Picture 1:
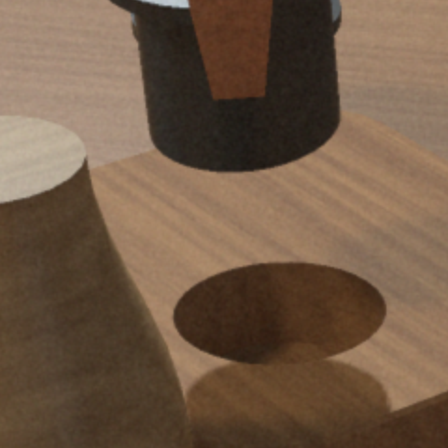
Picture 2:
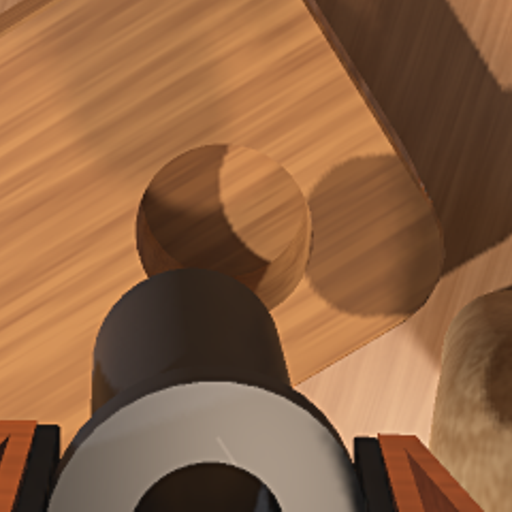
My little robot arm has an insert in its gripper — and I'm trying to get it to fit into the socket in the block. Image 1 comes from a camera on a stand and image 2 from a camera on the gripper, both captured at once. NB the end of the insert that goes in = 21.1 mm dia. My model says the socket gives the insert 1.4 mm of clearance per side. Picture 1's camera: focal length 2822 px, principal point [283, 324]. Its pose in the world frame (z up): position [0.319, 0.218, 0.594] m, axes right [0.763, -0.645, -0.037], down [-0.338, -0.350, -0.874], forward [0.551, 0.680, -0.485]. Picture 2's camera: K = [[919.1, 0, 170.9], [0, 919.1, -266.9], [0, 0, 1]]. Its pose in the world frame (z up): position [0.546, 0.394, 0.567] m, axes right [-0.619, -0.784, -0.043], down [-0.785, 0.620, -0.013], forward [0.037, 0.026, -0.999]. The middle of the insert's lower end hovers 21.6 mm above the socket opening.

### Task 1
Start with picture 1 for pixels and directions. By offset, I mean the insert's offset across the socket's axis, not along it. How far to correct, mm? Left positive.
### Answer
-2.9 mm

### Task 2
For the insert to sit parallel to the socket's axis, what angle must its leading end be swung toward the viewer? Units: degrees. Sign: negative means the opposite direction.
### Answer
+6

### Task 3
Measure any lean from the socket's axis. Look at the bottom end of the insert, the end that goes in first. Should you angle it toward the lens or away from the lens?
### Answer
toward

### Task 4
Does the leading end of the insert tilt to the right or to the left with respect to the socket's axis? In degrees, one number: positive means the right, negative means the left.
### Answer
+3

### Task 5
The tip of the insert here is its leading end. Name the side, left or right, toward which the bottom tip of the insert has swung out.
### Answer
right

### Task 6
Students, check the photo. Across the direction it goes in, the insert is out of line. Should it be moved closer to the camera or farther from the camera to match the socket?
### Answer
Closer

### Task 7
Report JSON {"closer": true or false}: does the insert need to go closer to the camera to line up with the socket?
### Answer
{"closer": true}

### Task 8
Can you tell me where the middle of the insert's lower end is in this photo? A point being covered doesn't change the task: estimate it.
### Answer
[244, 121]

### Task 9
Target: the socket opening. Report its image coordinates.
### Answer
[279, 311]

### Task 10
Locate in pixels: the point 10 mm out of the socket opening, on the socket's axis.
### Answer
[276, 232]

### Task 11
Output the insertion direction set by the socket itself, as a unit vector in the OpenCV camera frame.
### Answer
[0.04, 0.87, 0.48]

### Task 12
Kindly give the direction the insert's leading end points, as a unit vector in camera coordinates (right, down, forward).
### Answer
[0.08, 0.82, 0.57]

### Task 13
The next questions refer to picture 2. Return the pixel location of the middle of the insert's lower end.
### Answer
[187, 360]

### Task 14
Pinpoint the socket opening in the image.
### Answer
[223, 233]

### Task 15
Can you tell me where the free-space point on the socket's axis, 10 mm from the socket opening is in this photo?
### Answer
[225, 275]

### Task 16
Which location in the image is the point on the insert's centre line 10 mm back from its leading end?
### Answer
[194, 431]

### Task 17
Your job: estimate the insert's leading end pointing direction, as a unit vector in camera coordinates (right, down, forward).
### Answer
[-0.06, -0.04, 1.00]

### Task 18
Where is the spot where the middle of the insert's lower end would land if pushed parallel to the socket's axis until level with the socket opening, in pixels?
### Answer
[191, 253]

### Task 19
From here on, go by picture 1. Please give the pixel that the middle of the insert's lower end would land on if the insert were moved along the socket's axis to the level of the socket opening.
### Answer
[253, 294]

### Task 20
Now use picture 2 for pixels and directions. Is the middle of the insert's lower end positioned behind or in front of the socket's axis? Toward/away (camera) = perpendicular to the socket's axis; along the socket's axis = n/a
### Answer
Behind

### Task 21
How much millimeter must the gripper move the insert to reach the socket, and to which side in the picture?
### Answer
4.3 mm to the right

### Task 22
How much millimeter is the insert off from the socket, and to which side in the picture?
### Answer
4.3 mm to the left

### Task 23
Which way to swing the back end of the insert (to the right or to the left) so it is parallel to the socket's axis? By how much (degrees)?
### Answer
Left, 6°

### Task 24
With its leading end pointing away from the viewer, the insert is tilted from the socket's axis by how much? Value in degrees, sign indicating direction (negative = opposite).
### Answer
-3

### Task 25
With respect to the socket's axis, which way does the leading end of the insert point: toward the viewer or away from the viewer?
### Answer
Toward
